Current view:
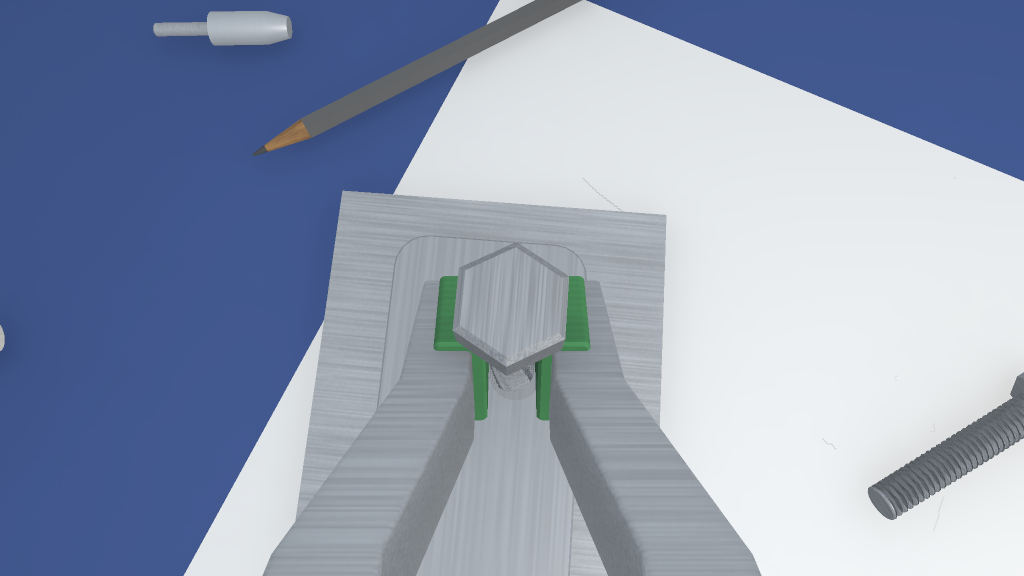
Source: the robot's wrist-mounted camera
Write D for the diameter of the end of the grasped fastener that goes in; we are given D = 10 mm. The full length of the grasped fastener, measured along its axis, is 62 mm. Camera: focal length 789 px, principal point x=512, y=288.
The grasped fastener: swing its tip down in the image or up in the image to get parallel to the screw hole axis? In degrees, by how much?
0°
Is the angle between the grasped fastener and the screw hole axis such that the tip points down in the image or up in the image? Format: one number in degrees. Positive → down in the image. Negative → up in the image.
0
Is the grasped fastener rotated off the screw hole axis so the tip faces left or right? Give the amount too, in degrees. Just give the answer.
0°
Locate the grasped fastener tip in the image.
x=511, y=369
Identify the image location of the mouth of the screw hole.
x=515, y=374
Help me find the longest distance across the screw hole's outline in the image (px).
52
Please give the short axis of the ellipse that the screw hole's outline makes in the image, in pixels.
52
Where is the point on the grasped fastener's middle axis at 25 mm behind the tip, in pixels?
x=511, y=348
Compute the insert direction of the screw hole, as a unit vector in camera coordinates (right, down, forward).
[0.00, 0.25, 0.97]
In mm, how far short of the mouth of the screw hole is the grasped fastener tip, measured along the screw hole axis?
Hard to tell when looking along the axis: roughly 0 to 11 mm. A side view would settle it.
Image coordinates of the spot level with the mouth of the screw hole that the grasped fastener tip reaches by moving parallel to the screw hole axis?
x=511, y=372
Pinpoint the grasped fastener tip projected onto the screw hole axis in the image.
x=515, y=370
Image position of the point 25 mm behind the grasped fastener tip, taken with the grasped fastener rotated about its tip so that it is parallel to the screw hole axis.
x=511, y=348
